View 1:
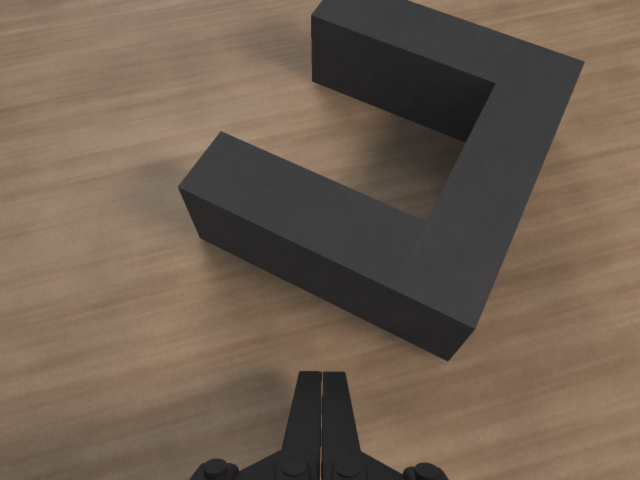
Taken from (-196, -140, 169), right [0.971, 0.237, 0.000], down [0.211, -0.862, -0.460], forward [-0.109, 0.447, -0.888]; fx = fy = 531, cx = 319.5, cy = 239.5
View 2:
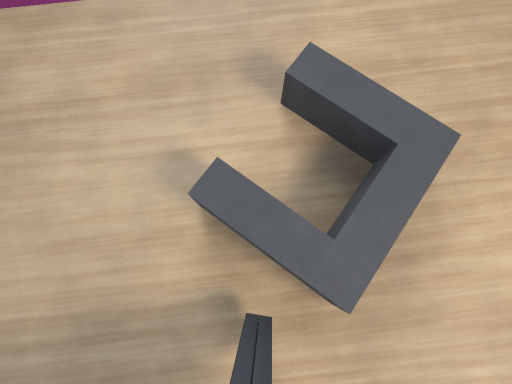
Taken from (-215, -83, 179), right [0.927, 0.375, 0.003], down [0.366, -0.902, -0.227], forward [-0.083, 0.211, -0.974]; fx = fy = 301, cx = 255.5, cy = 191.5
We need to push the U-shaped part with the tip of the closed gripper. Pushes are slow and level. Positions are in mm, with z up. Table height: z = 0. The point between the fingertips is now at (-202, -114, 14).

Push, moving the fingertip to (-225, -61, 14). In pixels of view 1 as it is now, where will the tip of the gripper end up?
(291, 229)

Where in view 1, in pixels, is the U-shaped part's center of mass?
(411, 160)

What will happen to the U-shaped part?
It slides, and turns clockwise by about 15° (seen from above).
